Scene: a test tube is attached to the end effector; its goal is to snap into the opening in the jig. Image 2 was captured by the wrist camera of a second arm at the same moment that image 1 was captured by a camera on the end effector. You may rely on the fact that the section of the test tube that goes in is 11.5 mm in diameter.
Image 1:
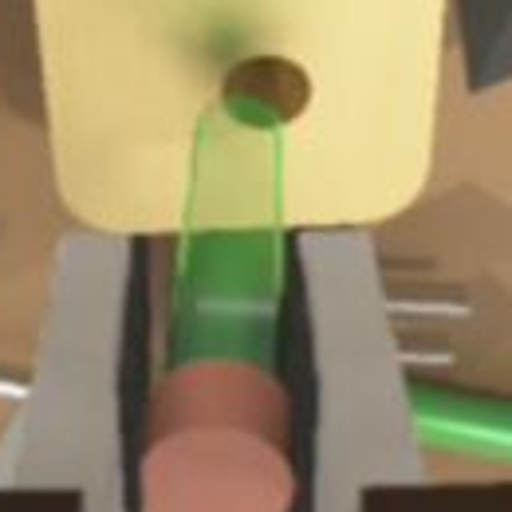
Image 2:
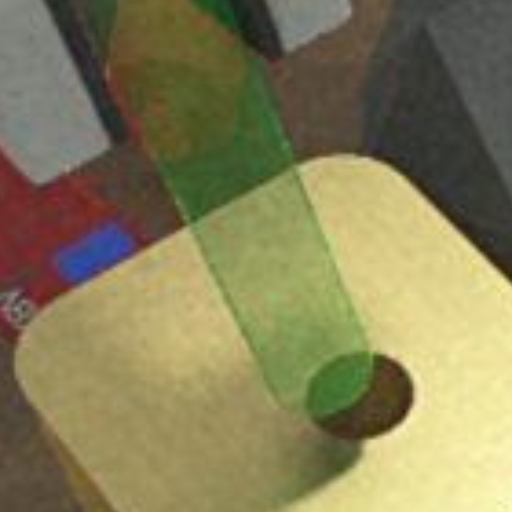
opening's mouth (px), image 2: (360, 395)
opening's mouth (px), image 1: (266, 93)
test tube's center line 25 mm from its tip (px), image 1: (231, 234)

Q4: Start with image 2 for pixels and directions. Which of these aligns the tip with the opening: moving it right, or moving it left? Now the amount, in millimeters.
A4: 3.4 mm right

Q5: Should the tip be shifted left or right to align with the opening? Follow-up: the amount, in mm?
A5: 3.4 mm right
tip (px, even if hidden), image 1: (238, 131)
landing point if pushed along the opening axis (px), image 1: (235, 98)
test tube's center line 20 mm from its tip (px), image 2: (262, 241)

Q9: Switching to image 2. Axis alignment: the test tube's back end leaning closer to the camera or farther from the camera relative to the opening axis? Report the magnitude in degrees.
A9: 7.0° farther

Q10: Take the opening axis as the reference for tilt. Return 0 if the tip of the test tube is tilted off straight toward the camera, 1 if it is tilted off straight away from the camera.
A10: 0
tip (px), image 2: (324, 378)

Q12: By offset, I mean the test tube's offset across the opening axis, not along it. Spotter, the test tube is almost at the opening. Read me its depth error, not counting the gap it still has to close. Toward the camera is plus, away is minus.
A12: +2.4 mm

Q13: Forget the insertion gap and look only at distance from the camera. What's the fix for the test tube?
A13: Move it away from the camera.
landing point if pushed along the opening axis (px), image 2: (333, 418)
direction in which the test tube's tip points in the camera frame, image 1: [0.04, -0.51, 0.86]

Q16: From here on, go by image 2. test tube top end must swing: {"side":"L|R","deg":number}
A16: {"side":"R","deg":8.4}

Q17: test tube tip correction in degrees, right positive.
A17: -8.4
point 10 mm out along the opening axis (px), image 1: (272, 138)

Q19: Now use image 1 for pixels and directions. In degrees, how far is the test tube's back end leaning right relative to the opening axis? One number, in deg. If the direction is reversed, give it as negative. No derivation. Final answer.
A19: -3.9

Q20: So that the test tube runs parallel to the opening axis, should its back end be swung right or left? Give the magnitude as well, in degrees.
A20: 3.9° right
